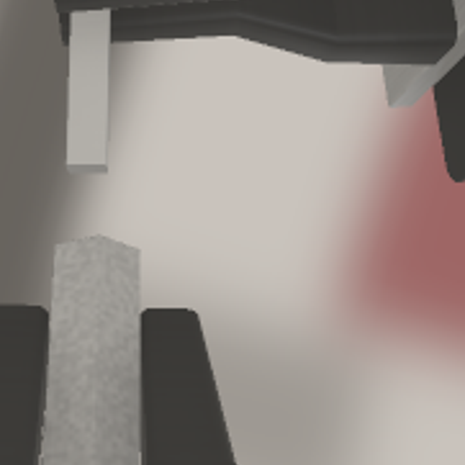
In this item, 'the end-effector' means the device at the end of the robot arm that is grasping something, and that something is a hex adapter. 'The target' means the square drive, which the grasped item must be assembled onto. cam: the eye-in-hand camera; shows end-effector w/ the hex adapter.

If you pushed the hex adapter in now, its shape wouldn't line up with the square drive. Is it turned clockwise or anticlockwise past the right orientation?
It's turned clockwise past it.

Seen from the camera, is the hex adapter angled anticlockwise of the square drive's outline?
No

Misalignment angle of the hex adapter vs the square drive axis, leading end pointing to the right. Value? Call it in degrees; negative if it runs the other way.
1

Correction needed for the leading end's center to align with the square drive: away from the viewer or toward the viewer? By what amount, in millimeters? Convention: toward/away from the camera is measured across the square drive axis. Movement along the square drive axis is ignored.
Toward, 1 mm

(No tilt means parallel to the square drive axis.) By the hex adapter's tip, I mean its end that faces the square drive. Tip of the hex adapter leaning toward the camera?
No

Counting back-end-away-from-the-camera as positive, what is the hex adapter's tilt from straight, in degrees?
-21 degrees

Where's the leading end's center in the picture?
[95, 257]

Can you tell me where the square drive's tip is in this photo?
[87, 169]

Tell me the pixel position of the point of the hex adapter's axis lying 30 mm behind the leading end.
[89, 453]

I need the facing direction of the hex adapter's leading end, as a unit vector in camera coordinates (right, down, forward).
[0.03, -0.82, 0.57]

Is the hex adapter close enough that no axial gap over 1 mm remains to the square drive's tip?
No

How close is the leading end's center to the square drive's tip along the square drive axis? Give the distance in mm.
14 mm

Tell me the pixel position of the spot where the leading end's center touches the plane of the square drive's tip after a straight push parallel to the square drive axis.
[97, 171]

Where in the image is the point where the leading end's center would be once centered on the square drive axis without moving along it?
[85, 256]

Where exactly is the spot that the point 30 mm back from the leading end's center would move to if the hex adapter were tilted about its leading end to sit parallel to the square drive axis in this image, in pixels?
[91, 461]
